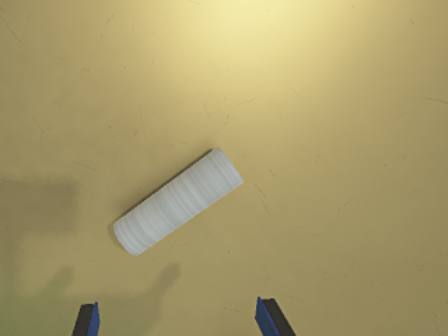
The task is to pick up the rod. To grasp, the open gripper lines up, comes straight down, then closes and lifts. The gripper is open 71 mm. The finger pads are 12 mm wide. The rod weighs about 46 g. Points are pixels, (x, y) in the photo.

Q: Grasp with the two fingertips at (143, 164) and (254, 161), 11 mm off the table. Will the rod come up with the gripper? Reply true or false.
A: false
